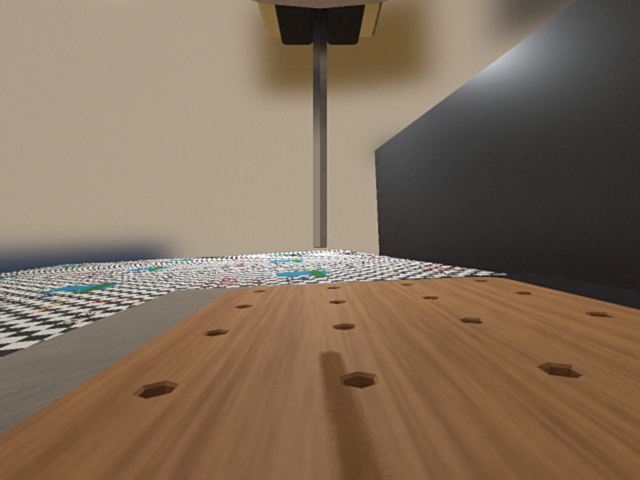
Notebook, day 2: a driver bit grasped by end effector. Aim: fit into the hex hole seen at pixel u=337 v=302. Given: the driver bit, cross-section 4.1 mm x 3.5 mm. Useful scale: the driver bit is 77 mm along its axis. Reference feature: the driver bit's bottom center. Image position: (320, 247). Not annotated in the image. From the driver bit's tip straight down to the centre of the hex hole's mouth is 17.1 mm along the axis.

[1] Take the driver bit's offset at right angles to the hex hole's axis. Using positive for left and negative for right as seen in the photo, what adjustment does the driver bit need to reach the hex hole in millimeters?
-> -4 mm
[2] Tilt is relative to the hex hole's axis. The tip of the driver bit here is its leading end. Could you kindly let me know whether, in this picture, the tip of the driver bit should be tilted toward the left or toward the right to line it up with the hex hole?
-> The tip should be tilted toward the right.
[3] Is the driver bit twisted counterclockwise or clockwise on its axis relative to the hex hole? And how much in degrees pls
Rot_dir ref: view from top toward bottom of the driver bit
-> Can't tell exactly from this view: somewhere between 12° clockwise and 18° counterclockwise. A closer look or another angle would help.
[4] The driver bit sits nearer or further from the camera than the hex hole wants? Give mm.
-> Nearer, 17 mm.
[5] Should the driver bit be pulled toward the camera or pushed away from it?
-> pushed
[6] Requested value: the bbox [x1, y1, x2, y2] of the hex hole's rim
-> [330, 300, 345, 303]
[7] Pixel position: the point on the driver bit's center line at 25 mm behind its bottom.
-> (320, 147)
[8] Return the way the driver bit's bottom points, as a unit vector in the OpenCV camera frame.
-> [0.00, 1.00, 0.00]
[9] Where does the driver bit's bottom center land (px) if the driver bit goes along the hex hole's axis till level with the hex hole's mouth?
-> (323, 315)
